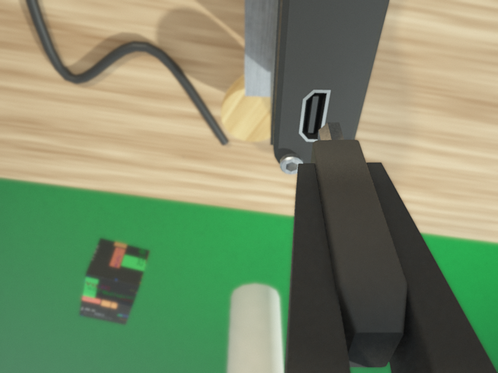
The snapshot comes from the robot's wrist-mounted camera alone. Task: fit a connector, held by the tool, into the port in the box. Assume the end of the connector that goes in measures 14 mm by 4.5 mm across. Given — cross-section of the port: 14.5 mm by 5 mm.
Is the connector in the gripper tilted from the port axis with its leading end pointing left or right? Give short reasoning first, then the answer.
Leading end at (325, 146)
30 mm back along its center line: (347, 243)
If it were straight, that would be at (342, 245)
The difference has a component of 5.3 px right
At about 5.52 px/mm, that's 5.3 / 5.52 = 1.0 mm
Its back end leans asin(1.0 / 30) = 2° that way, so its leading end points left
So: left
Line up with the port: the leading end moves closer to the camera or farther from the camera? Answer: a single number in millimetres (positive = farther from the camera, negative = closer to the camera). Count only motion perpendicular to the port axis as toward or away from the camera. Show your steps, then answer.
Leading end at (325, 146), port at (313, 117)
Gap along the axis ≈ 10.8 mm
Pushed straight in, it lands at (321, 120)
Its miss has a component of 5.2 px farther from the camera
Scale that way ≈ 3.16 px/mm
Offset = 5.2 / 3.16 = 1.6 mm
So: -1.6
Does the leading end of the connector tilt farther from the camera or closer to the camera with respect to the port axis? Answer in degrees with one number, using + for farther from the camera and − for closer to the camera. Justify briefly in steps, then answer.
If it were straight, the connector would be seen about 39° from end-on
It's seen about 38° from end-on
Its back end leans 39 - 38 = 1° closer to the camera, so its leading end points farther from the camera
So: 1
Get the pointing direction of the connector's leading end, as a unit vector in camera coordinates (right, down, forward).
[0.02, -0.68, 0.73]
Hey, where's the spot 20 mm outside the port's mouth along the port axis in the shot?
(320, 167)
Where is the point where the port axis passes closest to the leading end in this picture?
(316, 142)
